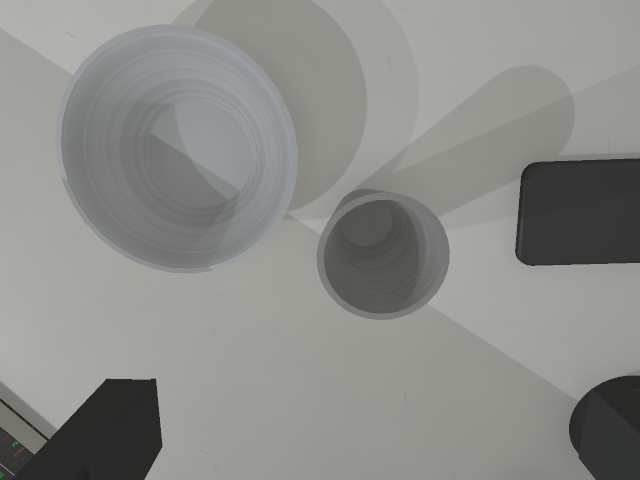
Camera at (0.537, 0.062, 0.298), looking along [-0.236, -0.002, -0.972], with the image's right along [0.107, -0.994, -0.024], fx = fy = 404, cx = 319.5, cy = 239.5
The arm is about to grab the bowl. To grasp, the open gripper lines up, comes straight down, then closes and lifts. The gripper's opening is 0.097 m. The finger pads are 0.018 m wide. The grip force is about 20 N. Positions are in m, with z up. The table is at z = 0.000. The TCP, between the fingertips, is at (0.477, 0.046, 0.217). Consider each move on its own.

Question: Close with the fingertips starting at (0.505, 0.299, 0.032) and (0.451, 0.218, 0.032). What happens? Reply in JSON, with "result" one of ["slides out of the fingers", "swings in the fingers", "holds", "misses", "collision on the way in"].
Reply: {"result": "misses"}

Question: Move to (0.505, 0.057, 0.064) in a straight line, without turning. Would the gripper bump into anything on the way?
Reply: Yes.

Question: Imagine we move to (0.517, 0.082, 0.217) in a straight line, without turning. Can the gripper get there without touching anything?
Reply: Yes.
